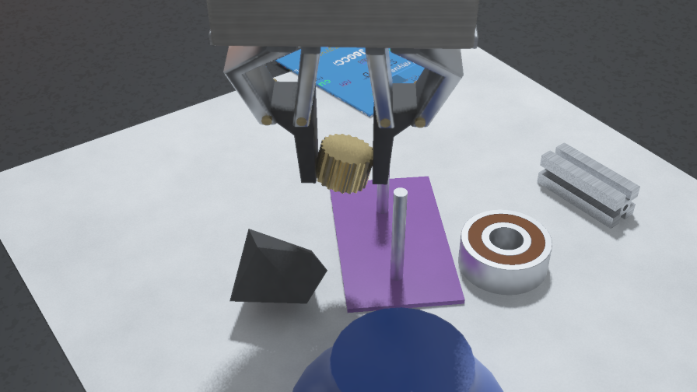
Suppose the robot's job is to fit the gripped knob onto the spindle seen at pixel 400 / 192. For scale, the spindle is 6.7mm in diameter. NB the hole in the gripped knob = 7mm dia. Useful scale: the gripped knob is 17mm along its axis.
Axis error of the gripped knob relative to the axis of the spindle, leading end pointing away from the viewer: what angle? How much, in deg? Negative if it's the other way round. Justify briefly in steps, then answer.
Leading end at (340, 177)
10 mm back along its center line: (345, 160)
If it were straight, that would be at (340, 160)
The difference has a component of 1.0 px away from the viewer
At about 1.28 px/mm, that's 1.0 / 1.28 = 0.8 mm
Its top leans asin(0.8 / 10) = 5° that way, so its leading end points toward the viewer
Final answer: -5
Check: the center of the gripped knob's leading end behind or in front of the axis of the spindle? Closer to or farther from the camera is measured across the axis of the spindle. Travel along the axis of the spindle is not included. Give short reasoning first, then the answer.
Leading end at (340, 177), spindle at (400, 192)
Gap along the axis ≈ 5.2 mm
Pushed straight on, it lands at (340, 186)
Its miss has a component of 4.6 px away from the viewer
Scale that way ≈ 1.31 px/mm
Offset = 4.6 / 1.31 = 3.5 mm
Final answer: behind
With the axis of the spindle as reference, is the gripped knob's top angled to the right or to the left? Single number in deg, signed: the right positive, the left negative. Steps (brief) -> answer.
Leading end at (340, 177)
10 mm back along its center line: (345, 160)
If it were straight, that would be at (340, 160)
The difference has a component of 4.8 px to the right
At about 2.13 px/mm, that's 4.8 / 2.13 = 2.3 mm
Its top leans asin(2.3 / 10) = 13° that way, so its leading end points to the left
Final answer: +13
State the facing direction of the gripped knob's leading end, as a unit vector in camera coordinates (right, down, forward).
[-0.23, 0.81, 0.55]
